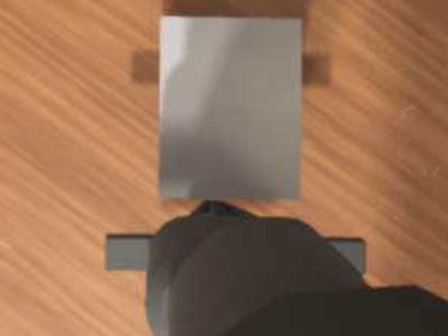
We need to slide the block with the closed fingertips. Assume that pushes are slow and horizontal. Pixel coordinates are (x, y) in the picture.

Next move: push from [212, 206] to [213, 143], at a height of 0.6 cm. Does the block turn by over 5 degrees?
No
